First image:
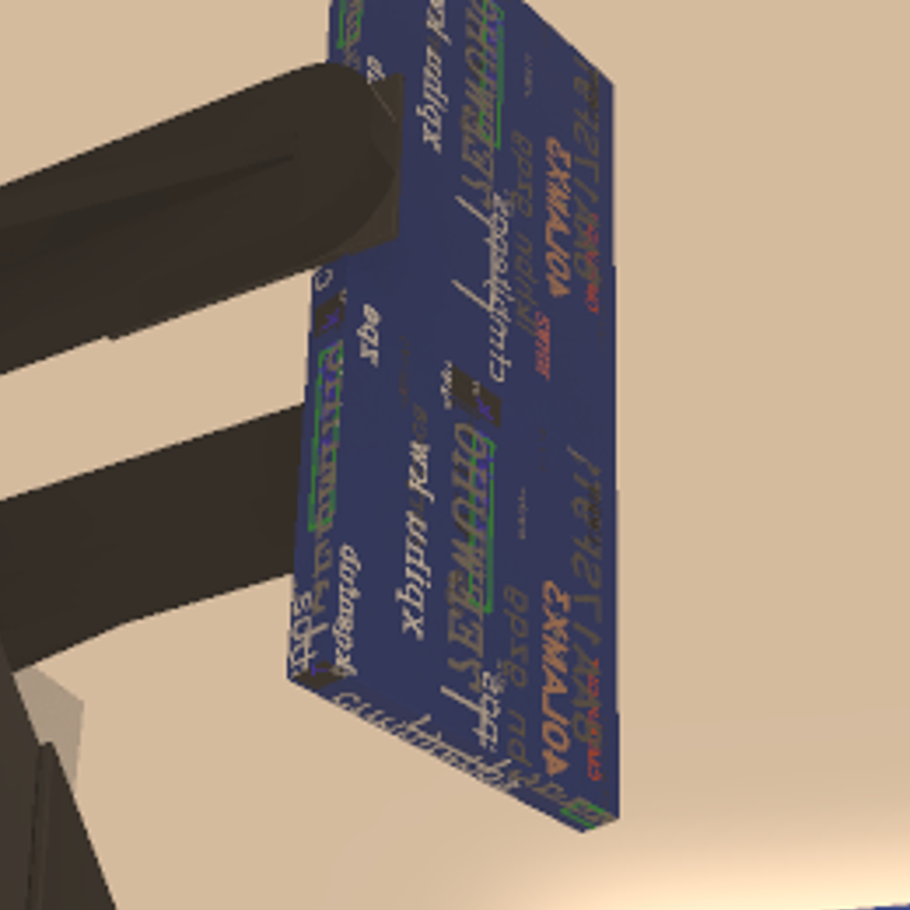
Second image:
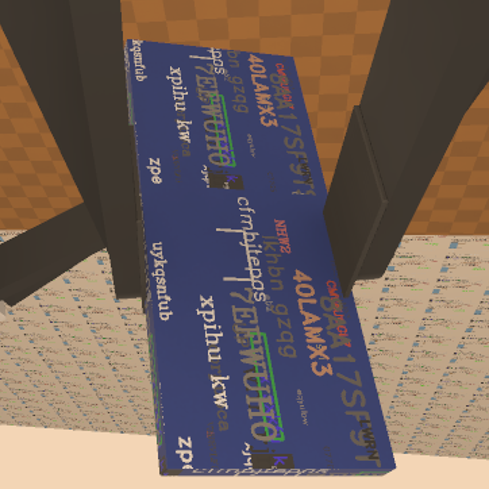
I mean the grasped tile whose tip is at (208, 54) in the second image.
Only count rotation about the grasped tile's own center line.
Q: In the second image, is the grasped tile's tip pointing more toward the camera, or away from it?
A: Away
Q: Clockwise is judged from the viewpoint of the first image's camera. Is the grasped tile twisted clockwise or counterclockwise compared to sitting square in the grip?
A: Counterclockwise
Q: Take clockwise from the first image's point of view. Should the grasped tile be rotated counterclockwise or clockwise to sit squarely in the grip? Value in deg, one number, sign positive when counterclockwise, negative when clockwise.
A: -15
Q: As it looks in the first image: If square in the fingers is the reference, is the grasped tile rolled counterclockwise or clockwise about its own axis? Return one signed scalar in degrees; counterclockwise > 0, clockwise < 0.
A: +15
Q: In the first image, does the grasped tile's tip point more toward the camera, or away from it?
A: Toward
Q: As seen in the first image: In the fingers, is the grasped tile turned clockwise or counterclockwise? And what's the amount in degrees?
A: Counterclockwise, 15°
